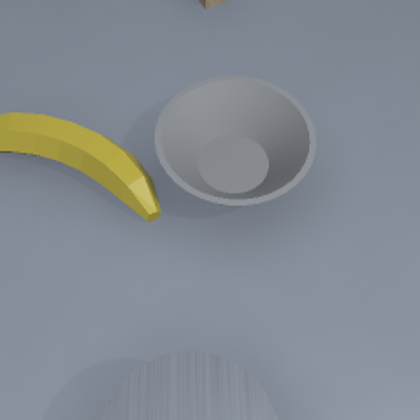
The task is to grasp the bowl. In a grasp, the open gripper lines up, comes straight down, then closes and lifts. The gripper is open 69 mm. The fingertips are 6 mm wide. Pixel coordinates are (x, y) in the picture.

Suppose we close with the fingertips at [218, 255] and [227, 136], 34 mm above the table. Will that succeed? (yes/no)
no
